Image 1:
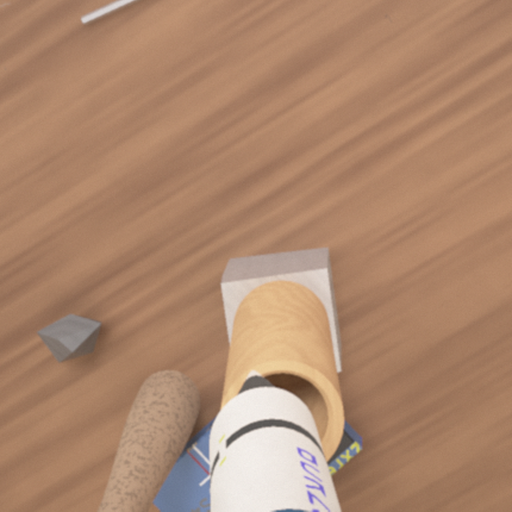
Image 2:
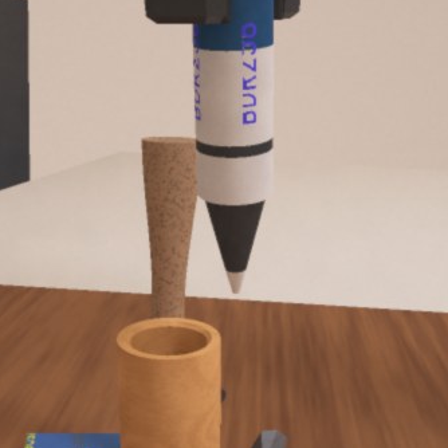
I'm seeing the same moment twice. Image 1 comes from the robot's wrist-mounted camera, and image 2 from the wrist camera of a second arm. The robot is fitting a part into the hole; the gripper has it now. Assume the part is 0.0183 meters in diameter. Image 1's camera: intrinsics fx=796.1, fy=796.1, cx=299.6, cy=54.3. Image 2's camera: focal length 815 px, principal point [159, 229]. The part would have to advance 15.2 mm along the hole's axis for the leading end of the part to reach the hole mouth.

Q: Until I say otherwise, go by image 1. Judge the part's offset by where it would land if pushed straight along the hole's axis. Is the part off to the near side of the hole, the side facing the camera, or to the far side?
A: near

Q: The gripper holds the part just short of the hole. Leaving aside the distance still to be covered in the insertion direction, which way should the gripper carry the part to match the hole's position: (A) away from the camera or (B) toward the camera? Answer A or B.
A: A

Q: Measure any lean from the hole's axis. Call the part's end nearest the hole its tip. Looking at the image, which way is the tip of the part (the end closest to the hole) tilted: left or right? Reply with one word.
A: left

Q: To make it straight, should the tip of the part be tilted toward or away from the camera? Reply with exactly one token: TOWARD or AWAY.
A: TOWARD

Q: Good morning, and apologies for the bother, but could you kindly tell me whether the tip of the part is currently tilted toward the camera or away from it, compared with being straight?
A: Away
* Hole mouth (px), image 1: [281, 420]
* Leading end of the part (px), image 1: [253, 374]
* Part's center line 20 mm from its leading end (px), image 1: [260, 421]
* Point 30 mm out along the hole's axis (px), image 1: [282, 503]
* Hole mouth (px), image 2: [168, 337]
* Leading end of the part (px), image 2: [235, 292]
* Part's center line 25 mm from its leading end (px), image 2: [234, 200]
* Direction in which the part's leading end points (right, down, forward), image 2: [0.04, 0.93, 0.37]
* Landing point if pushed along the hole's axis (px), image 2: [235, 347]
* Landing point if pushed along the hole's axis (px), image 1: [255, 343]

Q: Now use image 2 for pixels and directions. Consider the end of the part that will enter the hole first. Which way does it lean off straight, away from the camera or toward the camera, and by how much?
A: Away from the camera, 5.9°

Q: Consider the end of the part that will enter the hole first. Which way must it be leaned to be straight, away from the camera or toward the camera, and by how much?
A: Toward the camera, 5.9°
